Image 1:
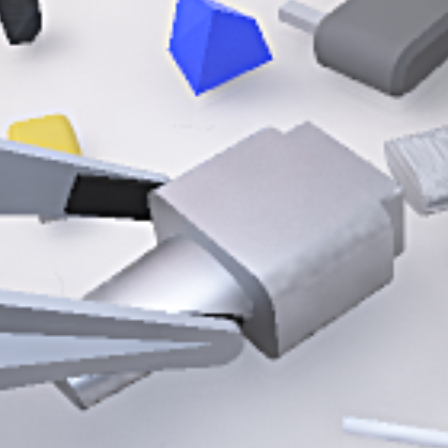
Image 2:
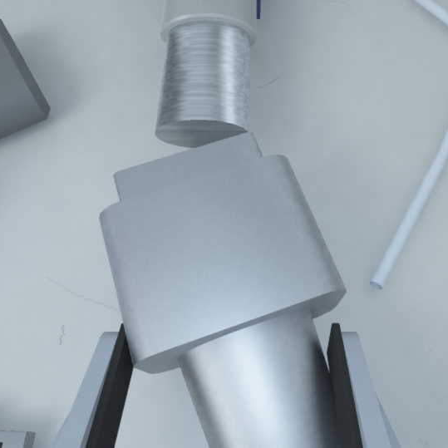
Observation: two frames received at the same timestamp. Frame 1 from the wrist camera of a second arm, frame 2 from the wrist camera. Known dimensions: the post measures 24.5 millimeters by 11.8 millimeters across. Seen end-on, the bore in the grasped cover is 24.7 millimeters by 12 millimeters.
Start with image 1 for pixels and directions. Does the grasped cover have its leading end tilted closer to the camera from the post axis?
No

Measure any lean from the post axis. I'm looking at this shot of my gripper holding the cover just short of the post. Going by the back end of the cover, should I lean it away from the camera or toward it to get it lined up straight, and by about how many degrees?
Away from the camera, 12°

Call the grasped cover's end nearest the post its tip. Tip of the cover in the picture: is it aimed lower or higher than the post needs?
higher

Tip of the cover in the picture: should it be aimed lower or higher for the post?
lower

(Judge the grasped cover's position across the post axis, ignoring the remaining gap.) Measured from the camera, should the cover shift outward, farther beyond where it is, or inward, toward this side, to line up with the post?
Inward

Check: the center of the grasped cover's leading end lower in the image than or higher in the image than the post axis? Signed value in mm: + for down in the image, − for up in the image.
-1

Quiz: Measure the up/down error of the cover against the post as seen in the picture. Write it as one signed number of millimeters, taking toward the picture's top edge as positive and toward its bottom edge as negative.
+1 mm

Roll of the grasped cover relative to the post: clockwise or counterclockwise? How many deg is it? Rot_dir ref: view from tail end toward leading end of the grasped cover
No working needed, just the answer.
Counterclockwise, 2 degrees
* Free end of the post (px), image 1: (404, 177)
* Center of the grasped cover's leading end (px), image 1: (355, 185)
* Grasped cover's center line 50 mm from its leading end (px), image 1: (181, 293)
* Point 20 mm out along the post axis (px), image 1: (324, 198)
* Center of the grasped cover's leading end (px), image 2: (190, 173)
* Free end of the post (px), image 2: (202, 134)
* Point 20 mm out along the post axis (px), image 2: (197, 201)
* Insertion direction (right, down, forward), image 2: [0.00, -0.89, 0.45]
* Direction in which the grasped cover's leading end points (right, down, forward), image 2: [-0.33, -0.86, 0.38]
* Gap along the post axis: 11 mm
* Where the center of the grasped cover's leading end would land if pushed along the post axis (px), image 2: (193, 136)
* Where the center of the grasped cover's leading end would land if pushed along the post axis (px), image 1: (400, 174)
